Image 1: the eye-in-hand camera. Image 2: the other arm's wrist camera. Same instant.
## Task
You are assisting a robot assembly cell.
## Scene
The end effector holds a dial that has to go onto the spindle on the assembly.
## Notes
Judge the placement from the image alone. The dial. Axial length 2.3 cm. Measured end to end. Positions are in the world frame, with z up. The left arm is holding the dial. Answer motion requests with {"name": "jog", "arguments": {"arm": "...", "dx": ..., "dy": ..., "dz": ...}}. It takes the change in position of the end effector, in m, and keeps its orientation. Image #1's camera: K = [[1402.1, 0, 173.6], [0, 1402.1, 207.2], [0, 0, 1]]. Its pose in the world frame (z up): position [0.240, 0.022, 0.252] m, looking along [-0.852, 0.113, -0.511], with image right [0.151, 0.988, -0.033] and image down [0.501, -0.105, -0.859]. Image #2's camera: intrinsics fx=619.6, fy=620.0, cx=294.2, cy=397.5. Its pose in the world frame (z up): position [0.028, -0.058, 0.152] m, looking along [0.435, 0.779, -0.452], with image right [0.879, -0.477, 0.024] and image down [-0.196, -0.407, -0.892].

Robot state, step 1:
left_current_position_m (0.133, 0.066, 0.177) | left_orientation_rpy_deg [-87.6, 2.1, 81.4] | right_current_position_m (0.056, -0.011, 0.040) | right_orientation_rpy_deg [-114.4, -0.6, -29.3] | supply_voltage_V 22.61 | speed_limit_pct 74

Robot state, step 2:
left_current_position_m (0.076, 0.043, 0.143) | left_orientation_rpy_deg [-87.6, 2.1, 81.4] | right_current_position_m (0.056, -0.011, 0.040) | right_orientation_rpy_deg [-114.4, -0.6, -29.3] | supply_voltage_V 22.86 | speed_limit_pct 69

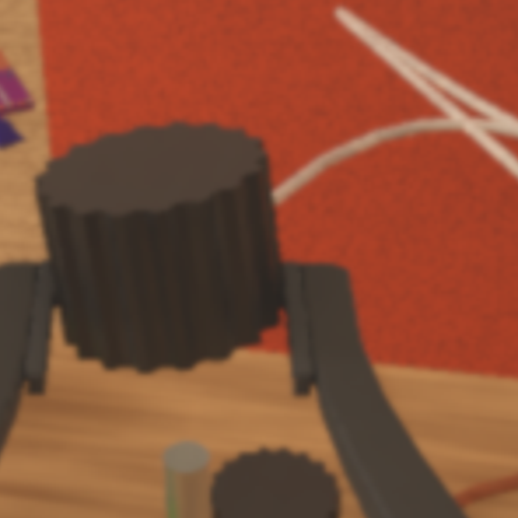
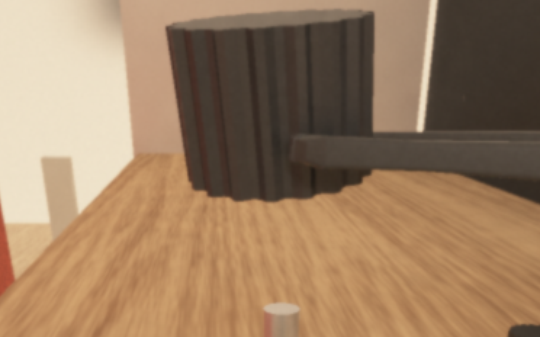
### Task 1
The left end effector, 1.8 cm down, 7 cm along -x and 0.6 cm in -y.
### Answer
{"name": "jog", "arguments": {"arm": "left", "dx": -0.070, "dy": -0.006, "dz": -0.018}}
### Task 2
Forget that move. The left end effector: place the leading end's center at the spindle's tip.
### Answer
{"name": "jog", "arguments": {"arm": "left", "dx": 0.001, "dy": 0.001, "dz": -0.025}}
